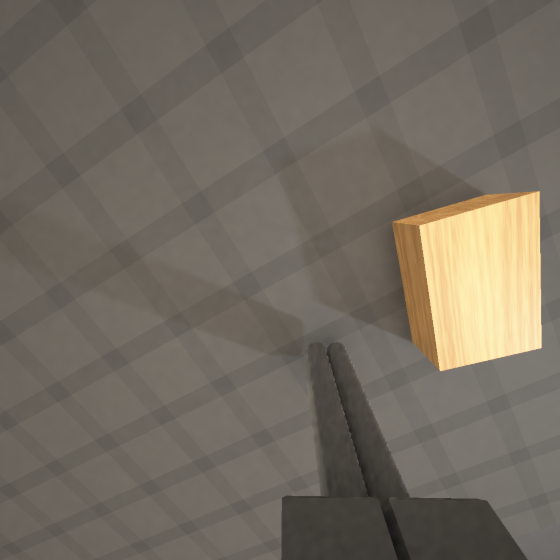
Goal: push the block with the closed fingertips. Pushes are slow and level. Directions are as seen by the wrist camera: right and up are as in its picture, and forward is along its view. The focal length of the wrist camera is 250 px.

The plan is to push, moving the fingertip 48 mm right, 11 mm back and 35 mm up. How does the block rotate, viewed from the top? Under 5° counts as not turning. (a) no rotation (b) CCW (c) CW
a
